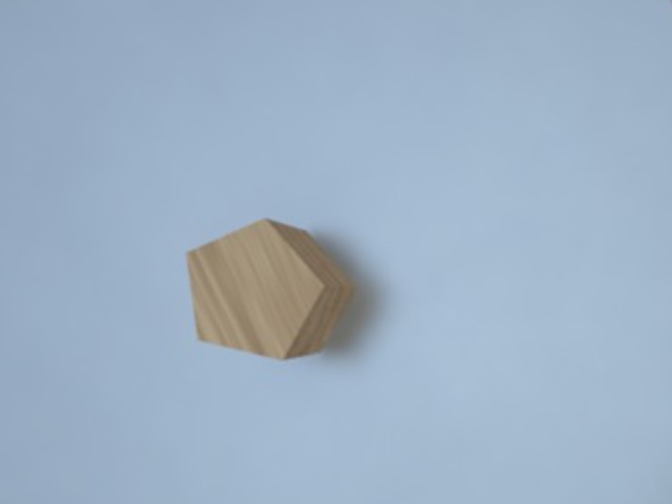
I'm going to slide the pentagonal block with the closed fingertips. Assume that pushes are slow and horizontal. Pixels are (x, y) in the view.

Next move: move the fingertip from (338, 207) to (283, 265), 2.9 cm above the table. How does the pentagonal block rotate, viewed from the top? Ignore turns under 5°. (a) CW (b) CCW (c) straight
c
